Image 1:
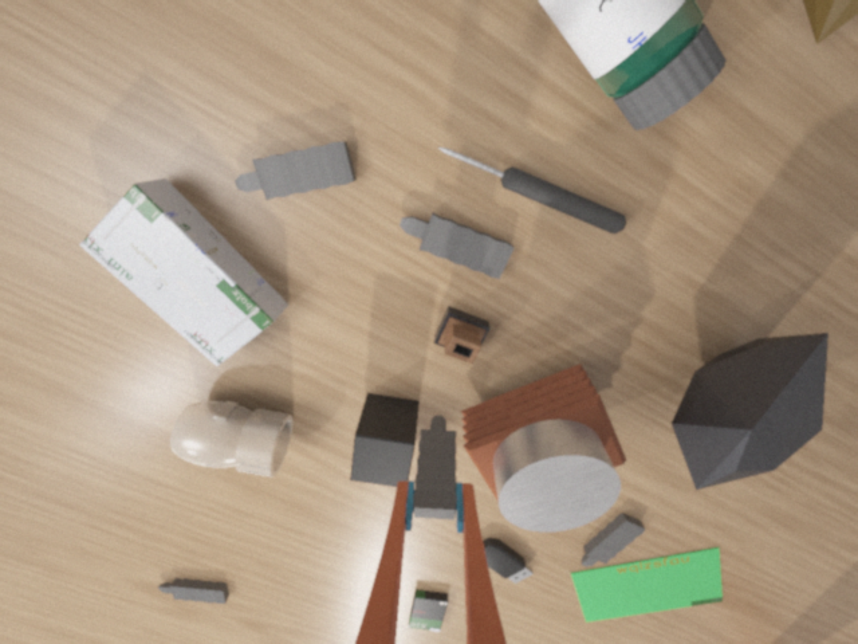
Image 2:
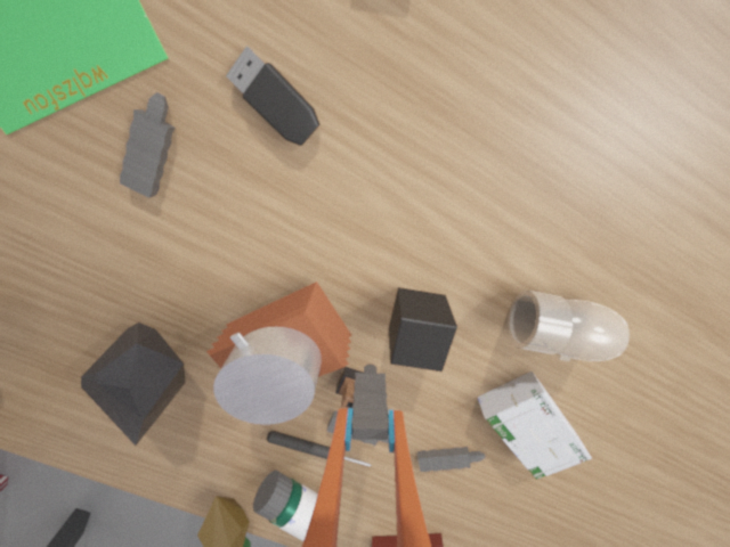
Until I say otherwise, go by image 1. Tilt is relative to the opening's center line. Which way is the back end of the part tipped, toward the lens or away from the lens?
Away from the lens

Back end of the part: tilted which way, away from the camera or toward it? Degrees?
Away from the camera, 6°

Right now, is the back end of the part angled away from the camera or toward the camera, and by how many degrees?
Away from the camera, 6 degrees

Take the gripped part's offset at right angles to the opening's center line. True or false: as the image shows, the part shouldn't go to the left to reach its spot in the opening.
True

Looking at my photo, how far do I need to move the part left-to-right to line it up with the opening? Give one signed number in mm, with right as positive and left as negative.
+10.6 mm

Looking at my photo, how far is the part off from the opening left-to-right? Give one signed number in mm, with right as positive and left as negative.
-10.6 mm

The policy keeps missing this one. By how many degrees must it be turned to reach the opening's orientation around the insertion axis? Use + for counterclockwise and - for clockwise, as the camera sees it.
-21°

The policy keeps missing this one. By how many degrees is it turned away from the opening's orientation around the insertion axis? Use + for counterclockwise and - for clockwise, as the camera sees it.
21°

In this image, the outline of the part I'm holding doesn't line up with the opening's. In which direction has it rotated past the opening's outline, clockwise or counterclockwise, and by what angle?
Counterclockwise, 21°.

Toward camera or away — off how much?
30.7 mm away from the camera.
